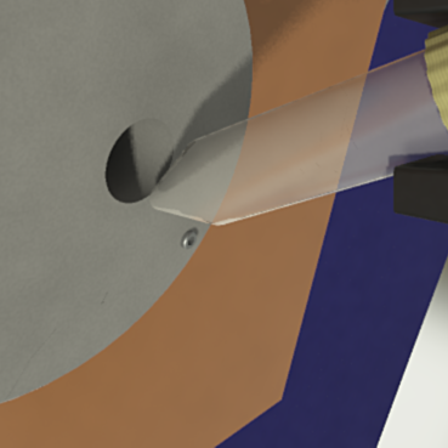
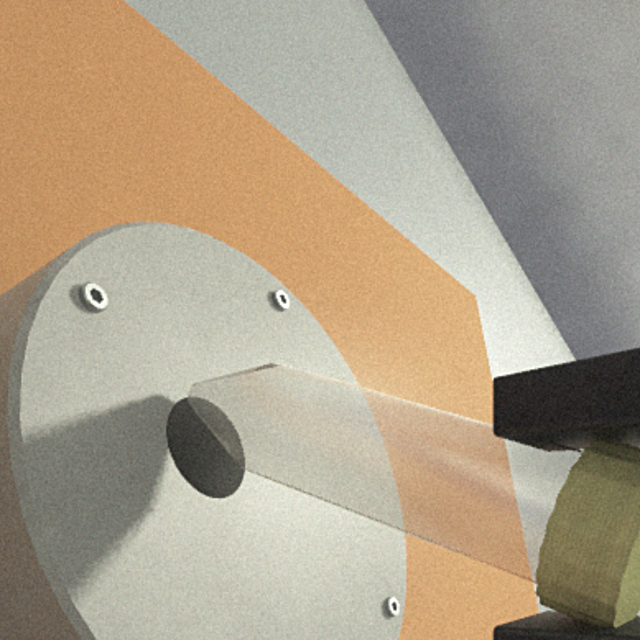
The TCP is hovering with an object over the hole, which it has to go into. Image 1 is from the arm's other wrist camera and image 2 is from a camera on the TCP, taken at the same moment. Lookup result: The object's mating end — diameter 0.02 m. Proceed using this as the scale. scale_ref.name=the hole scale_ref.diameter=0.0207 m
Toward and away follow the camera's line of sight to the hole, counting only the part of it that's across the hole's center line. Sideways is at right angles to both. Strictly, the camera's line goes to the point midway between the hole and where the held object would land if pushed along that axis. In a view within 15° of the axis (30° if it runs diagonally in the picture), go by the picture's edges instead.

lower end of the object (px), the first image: (157, 199)
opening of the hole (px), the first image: (141, 160)
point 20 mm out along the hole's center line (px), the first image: (206, 188)
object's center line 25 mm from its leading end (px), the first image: (236, 172)
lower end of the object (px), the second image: (197, 395)
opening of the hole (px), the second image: (208, 447)
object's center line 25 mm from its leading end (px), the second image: (297, 429)
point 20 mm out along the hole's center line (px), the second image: (286, 415)
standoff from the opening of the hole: 3.4 mm
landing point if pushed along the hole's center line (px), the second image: (185, 400)
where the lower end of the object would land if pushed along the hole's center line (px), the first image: (147, 194)
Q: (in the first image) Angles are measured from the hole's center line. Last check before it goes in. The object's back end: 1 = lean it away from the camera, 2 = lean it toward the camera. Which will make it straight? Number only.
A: 1
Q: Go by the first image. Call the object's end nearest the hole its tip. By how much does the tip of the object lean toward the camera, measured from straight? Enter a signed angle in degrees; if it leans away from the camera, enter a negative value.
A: -15°
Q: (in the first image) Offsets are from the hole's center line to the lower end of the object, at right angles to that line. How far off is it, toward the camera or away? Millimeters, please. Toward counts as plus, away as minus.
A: -7.2 mm
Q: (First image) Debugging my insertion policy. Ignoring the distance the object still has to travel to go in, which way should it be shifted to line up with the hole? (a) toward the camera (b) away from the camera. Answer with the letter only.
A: a
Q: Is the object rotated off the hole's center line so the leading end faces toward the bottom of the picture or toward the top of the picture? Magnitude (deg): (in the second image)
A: 30° up
